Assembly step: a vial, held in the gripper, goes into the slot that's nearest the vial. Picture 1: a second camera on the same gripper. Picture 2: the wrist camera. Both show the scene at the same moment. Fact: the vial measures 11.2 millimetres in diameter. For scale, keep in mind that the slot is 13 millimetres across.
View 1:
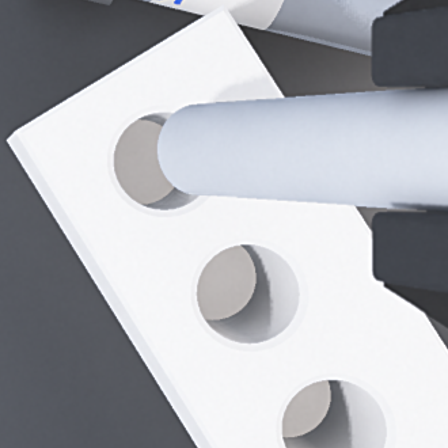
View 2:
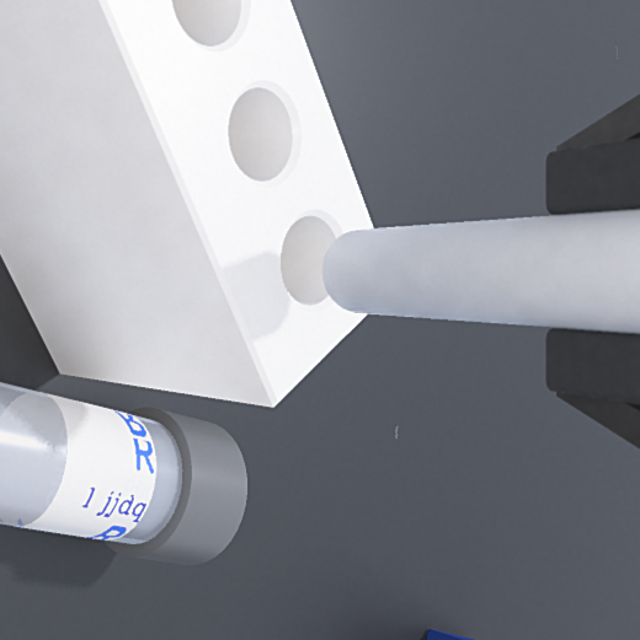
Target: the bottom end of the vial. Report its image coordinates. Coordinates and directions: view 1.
[194, 149]

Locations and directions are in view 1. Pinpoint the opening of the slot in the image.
[164, 161]

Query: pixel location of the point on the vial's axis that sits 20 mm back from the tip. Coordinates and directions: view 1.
[297, 149]

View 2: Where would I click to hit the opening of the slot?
[315, 260]

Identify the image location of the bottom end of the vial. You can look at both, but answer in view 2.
[356, 271]

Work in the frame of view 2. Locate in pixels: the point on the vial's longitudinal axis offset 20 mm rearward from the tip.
[446, 271]

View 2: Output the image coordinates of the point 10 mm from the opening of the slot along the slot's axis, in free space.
[374, 261]

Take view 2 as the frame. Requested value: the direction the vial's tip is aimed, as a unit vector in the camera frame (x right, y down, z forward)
[-0.25, 0.00, 0.97]

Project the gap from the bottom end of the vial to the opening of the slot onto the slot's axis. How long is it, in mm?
8.8 mm

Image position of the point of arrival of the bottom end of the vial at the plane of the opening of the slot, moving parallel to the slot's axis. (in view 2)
[304, 270]

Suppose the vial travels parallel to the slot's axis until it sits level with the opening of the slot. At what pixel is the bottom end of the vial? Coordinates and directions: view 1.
[182, 150]

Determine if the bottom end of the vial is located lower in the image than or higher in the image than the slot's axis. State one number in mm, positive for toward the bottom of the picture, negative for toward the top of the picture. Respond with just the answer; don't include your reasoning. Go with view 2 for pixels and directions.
1.4

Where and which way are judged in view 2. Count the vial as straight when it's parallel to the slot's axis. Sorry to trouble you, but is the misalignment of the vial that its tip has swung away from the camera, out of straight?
Yes

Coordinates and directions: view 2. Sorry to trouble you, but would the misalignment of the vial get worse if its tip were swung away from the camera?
Yes

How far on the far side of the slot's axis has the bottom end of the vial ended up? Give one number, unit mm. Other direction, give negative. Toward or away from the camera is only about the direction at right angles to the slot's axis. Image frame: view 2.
-2.2

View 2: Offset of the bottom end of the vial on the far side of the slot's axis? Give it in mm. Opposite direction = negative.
-2.2

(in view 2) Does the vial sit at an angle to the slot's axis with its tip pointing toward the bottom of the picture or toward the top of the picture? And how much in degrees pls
1° down
